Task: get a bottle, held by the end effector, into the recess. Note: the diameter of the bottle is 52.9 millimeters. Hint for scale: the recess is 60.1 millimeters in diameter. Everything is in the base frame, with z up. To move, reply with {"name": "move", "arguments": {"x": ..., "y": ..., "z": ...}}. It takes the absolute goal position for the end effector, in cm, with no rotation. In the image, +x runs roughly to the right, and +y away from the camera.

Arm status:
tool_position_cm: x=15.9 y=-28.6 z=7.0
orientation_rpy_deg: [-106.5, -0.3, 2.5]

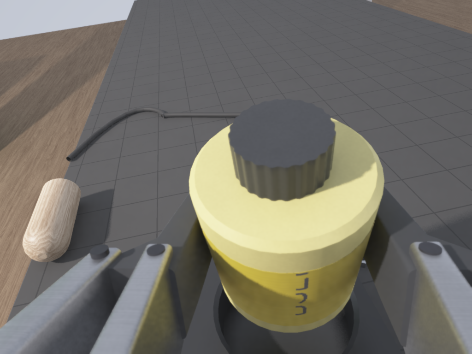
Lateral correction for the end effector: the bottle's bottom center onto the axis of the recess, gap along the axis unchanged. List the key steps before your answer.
Now at x=15.9 y=-28.6 z=7.0
Move by x=-0.1 y=-0.2 z=0.0
x: 15.9 - 0.1 = 15.8
y: -28.6 - 0.2 = -28.8
z: 7.0 + 0.0 = 7.0
Answer: {"name": "move", "arguments": {"x": 15.8, "y": -28.8, "z": 7.0}}
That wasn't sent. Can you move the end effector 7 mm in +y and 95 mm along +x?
{"name": "move", "arguments": {"x": 25.4, "y": -27.9, "z": 7.0}}
